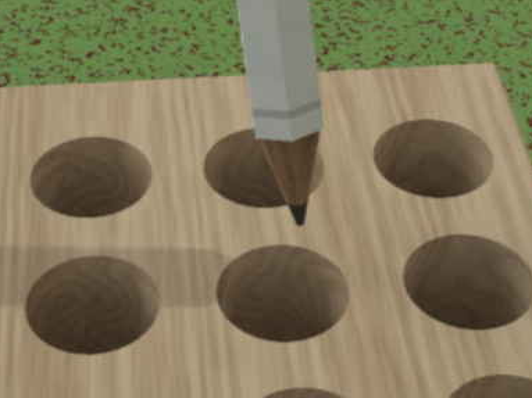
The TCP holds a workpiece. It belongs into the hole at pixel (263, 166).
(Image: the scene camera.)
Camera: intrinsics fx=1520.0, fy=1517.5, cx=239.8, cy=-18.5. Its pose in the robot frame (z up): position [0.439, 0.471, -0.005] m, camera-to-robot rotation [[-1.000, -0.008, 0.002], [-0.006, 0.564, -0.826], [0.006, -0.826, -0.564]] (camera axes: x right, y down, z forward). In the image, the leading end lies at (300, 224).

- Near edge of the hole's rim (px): (261, 208)
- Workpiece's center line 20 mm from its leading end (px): (283, 89)
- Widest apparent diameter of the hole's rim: 121 px
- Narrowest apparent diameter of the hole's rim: 80 px
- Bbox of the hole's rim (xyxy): [203, 128, 323, 208]
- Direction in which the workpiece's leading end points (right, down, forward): [0.12, 0.94, 0.30]
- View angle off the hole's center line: 48.7 deg
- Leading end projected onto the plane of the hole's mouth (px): (298, 266)

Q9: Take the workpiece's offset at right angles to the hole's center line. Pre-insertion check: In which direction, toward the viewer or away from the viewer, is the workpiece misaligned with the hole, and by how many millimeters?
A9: Toward the viewer, 20.7 mm

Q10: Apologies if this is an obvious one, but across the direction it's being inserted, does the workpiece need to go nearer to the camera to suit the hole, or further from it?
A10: further

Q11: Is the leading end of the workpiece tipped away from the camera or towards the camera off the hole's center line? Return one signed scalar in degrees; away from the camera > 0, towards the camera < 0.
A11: -16.2

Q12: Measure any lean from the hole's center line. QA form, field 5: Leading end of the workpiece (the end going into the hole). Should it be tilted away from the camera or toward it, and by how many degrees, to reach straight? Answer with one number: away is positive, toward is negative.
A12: 16.2°

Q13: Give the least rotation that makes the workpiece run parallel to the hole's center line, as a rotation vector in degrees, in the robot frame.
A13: [-16, -8, 0]

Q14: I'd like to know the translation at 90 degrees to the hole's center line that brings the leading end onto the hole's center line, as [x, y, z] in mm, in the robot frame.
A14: [4.8, -20.9, 0.0]

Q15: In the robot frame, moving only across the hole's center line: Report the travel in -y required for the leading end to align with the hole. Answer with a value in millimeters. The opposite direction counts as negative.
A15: 20.9

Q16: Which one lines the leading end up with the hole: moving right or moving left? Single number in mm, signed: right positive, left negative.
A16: -5.5

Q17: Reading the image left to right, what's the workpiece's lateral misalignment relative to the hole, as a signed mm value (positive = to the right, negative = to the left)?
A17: +5.5 mm

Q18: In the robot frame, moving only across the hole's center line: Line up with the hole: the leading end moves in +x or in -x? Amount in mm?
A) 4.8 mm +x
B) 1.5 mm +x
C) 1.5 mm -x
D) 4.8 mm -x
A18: A

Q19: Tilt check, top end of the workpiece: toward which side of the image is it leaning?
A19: Left

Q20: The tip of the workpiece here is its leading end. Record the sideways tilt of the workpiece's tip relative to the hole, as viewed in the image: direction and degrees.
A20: Right, 8.1°
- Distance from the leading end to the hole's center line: 21.5 mm
